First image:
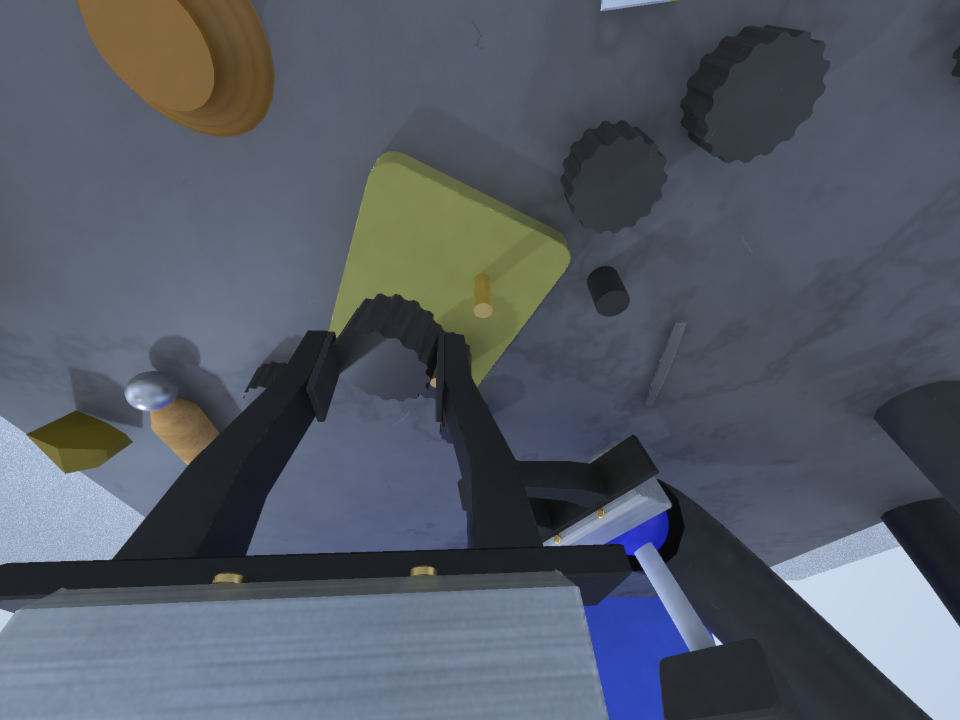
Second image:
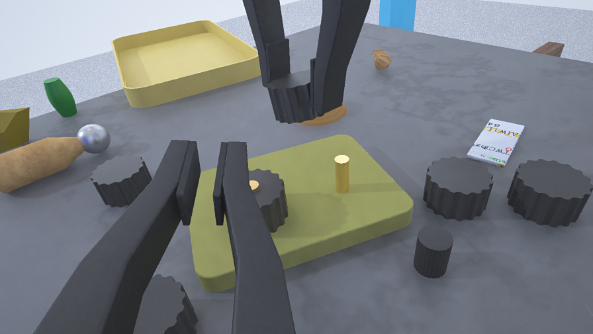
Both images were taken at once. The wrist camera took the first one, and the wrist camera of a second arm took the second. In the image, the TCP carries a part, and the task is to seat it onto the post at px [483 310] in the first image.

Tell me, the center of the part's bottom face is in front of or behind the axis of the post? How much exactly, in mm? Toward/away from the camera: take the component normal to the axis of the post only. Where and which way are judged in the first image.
in front, 0.5 mm

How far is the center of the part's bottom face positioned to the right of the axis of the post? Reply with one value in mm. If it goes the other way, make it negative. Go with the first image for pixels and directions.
-32.9

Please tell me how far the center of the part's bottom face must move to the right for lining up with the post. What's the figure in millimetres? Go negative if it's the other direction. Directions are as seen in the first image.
32.9
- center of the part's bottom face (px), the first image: (400, 331)
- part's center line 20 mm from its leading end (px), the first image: (381, 368)
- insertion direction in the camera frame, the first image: [-0.01, -0.72, 0.69]
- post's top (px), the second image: (341, 159)
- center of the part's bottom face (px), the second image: (303, 111)
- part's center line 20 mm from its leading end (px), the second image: (296, 79)
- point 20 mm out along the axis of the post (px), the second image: (341, 128)
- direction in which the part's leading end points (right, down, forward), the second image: [0.22, 0.86, 0.46]
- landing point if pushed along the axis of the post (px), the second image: (306, 137)
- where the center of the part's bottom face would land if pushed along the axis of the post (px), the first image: (406, 302)
